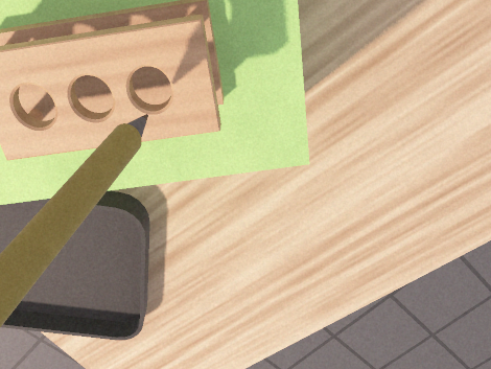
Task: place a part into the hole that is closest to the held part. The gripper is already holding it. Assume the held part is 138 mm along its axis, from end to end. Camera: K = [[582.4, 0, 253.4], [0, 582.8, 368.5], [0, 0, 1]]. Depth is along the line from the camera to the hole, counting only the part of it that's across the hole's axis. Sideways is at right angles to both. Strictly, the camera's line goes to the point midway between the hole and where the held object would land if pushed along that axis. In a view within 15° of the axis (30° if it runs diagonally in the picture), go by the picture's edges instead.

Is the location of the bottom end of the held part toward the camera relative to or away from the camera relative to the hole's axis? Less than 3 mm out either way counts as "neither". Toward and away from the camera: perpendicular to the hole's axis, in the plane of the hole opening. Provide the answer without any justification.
away
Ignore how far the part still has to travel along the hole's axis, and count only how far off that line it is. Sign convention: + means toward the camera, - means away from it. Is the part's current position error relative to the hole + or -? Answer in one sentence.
The error is -.
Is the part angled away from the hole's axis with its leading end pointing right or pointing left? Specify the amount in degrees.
right, 9 degrees
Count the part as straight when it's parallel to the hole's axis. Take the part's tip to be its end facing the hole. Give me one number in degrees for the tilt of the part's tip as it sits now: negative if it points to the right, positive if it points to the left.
-9°
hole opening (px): (150, 90)
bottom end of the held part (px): (146, 115)
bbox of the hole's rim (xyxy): [128, 67, 171, 112]
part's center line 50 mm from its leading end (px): (87, 185)
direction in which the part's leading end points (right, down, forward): [0.17, -0.67, 0.72]
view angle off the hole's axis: 19 degrees
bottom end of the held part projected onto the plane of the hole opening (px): (151, 103)
